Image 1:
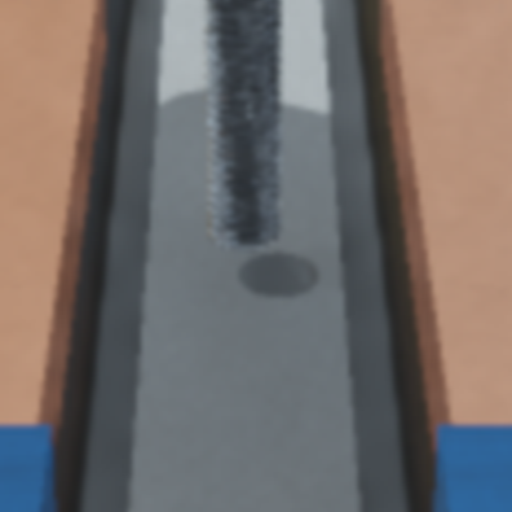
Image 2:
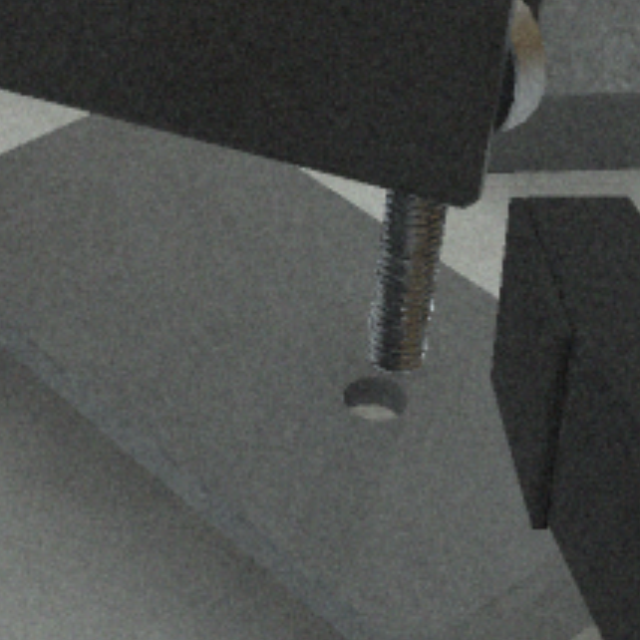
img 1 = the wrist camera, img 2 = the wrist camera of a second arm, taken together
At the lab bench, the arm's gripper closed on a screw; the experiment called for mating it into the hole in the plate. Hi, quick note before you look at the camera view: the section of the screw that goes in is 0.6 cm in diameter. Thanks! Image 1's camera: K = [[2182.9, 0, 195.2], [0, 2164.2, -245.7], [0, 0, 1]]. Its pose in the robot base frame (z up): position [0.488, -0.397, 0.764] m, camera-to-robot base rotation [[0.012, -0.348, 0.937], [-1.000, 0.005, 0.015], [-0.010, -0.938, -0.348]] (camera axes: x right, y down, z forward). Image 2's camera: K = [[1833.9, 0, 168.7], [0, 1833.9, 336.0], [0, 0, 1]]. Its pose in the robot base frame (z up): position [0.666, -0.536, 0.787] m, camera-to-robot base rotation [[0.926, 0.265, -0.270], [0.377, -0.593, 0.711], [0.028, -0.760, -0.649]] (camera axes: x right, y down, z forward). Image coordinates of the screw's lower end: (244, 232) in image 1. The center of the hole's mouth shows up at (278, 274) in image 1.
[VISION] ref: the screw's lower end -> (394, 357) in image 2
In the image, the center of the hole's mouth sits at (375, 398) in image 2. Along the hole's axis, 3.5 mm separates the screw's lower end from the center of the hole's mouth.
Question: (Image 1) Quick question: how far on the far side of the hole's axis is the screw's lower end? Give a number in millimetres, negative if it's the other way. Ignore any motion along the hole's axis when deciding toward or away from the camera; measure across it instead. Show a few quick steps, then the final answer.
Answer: Image 1: leading end at (244, 232), hole at (278, 274)
Image 2: leading end at (394, 357), hole at (375, 398)
Let g be the gap along the axis, d the offset away from image 1's camera, and s the offset to the right in image 1
s ≈ -2.7 mm
In image 1 it looks 3.3 mm out along the axis: 0.83 g + 0.56 d + 0.01 s = 3.3
In image 2 it looks 1.3 mm across the axis (right is positive): 0.97 d - 0.22 s = 1.3
Solving: g = 3.5 mm, d = 0.7 mm
Answer: 0.7
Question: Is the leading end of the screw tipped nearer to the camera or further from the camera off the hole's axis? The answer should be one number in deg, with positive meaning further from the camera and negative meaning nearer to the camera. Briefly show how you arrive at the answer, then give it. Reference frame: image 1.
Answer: Leading end at (244, 232)
20 mm back along its center line: (243, 9)
If it were straight, that would be at (243, 9)
The difference has a component of 0.0 px further from the camera
At about 5.94 px/mm, that's 0.0 / 5.94 = 0.0 mm
Its tail end leans asin(0.0 / 20) = 0° that way
Answer: 0
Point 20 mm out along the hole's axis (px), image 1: (279, 54)
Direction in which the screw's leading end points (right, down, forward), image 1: [0.01, 0.94, 0.35]
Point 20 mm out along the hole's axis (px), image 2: (397, 240)
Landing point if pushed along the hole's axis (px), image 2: (390, 383)
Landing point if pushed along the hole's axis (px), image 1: (244, 269)
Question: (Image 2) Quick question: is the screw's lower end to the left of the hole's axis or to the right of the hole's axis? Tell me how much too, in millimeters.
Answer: 1.3 mm right
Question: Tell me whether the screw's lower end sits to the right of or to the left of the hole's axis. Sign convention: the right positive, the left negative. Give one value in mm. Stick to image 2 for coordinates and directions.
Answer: 1.3
